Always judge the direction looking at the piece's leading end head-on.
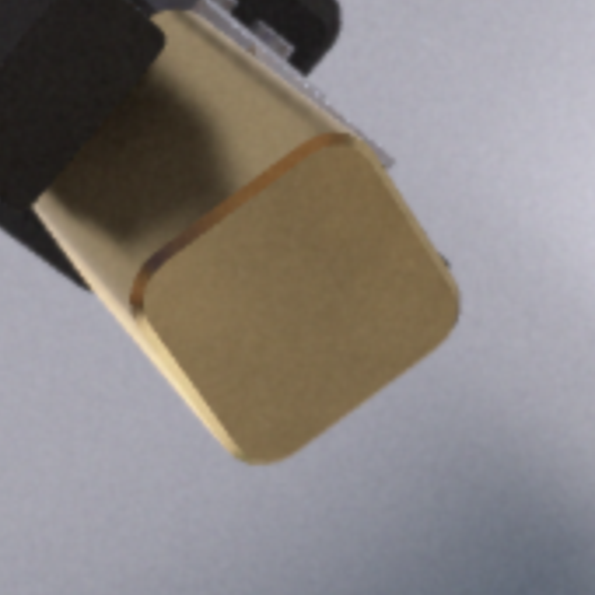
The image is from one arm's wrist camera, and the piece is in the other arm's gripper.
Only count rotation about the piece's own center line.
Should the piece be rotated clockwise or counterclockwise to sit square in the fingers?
Counterclockwise

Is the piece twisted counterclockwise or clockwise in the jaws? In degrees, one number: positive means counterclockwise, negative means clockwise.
-15
